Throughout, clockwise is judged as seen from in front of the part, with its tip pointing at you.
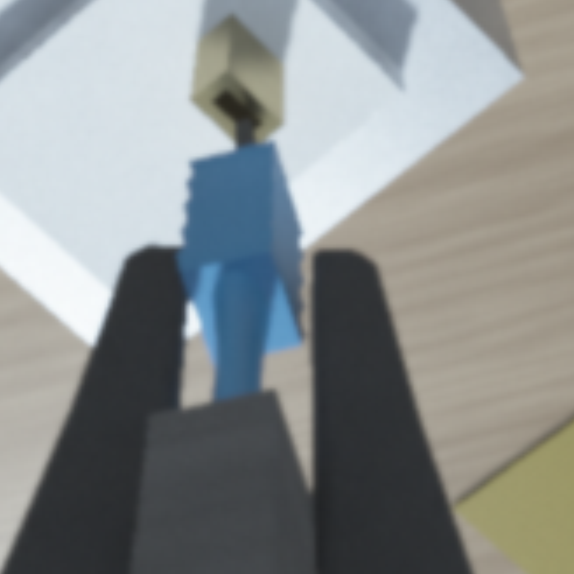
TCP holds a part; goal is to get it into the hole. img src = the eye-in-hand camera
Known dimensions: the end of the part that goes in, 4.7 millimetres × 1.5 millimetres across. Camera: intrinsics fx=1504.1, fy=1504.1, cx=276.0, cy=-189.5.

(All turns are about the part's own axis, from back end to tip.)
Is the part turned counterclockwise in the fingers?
no
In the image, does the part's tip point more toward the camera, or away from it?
away
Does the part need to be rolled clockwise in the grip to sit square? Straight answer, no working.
no
